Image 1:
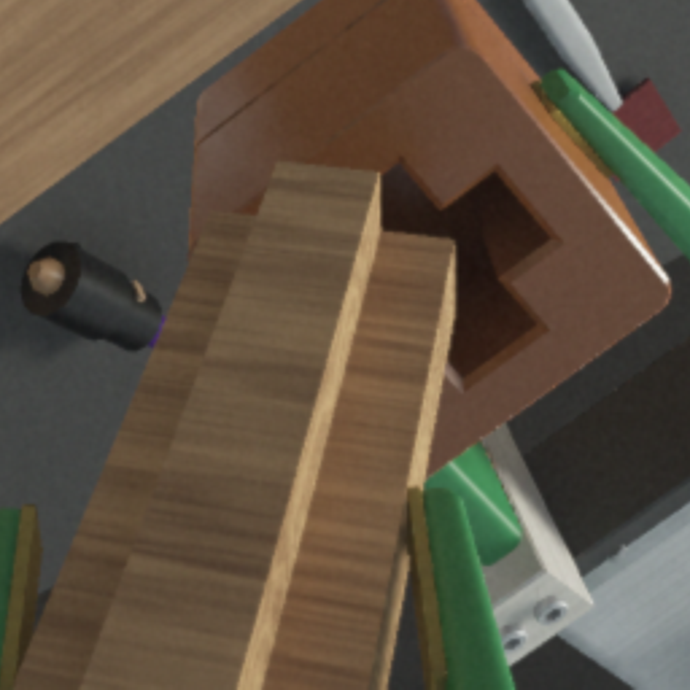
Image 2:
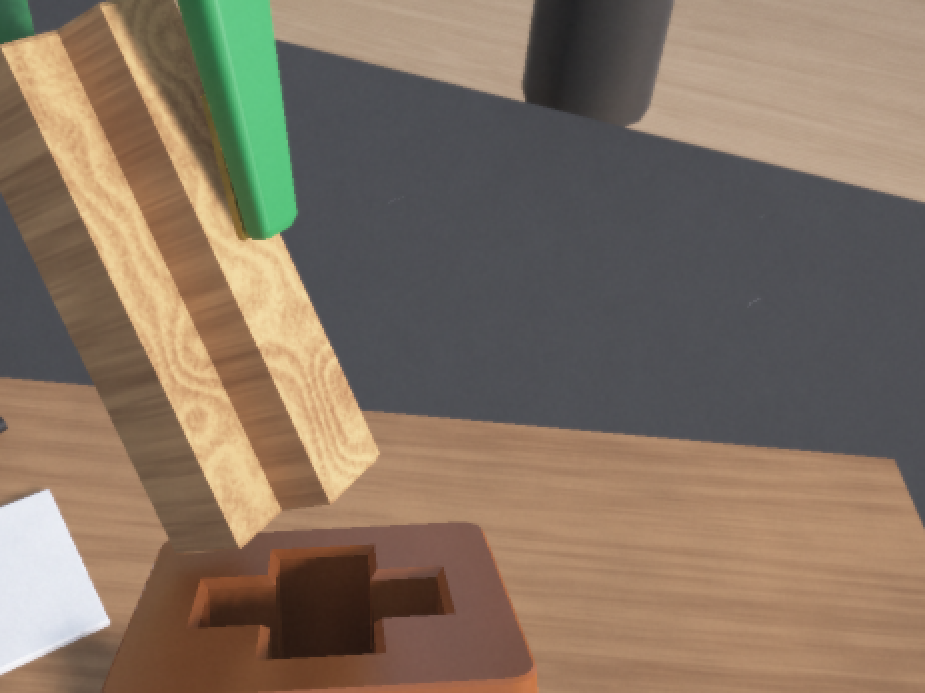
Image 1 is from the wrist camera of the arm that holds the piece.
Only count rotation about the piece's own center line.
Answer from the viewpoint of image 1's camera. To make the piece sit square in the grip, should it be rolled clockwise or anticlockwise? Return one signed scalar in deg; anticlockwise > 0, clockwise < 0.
-2
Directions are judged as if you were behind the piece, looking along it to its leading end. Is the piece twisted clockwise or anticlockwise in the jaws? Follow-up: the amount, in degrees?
anticlockwise, 2 deg
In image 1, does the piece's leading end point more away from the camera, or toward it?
away
